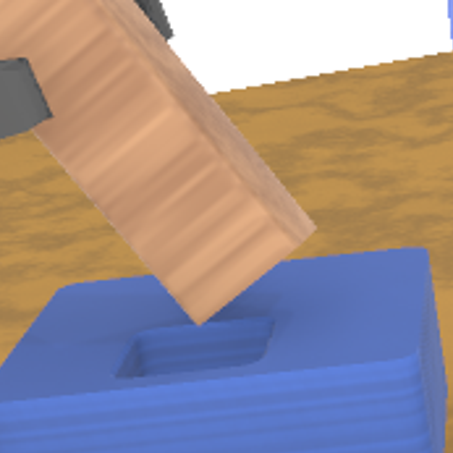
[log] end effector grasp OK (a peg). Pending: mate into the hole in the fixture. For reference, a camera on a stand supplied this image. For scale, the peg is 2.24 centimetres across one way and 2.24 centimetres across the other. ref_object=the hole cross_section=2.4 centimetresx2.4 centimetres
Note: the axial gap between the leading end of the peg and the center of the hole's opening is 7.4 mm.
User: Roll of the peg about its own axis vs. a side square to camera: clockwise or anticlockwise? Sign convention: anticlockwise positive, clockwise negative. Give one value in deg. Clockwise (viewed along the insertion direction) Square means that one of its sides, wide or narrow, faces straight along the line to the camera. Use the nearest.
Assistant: -16
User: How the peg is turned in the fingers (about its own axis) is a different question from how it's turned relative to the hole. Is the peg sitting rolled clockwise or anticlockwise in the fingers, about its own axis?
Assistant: anticlockwise
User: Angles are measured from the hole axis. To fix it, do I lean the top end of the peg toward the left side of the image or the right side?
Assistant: Right side
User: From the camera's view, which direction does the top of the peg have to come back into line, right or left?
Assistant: Right
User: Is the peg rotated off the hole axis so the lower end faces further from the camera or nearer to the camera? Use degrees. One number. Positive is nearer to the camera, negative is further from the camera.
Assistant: +14
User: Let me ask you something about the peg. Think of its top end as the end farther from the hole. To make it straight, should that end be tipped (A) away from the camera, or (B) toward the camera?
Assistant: B
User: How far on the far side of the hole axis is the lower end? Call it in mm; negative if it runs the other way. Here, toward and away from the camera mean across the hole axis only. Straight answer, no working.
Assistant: +9.7
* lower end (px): (258, 276)
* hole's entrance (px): (195, 346)
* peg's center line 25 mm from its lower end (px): (159, 156)
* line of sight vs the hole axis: 73°
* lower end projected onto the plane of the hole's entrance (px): (266, 317)
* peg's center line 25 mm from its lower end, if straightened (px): (230, 128)
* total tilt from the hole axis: 32°
